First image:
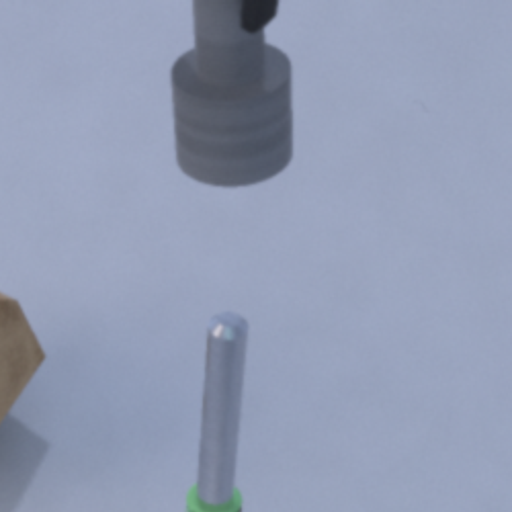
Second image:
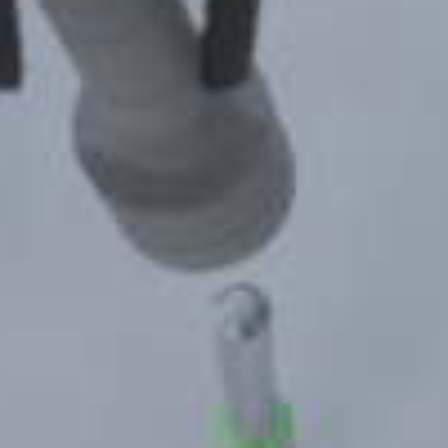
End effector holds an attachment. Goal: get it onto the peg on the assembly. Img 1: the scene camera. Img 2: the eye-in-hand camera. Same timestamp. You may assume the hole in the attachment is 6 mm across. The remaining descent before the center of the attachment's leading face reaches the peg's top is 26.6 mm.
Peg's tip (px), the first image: (228, 319)
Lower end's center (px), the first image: (234, 156)
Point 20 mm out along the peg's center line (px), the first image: (238, 205)
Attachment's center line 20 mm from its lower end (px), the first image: (228, 15)
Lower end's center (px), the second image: (203, 185)
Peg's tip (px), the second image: (240, 307)
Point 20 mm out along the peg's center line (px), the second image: (230, 223)
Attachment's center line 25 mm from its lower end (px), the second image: (132, 40)
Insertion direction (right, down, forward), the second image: [0.08, 0.46, 0.88]
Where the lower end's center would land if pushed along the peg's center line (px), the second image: (220, 301)
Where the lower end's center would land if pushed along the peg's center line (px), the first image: (222, 310)
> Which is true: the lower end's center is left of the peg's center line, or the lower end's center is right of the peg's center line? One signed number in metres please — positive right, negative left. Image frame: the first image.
-0.0009
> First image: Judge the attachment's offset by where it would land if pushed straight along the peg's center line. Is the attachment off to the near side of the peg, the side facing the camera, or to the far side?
far
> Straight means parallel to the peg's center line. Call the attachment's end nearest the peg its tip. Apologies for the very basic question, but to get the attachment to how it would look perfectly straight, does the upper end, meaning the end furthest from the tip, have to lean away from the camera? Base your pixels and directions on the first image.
No
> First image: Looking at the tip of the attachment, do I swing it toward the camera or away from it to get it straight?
Away
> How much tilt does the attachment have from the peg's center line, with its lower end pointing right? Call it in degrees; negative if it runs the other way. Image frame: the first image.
+6
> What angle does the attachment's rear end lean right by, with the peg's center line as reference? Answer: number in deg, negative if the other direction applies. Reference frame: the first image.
-6
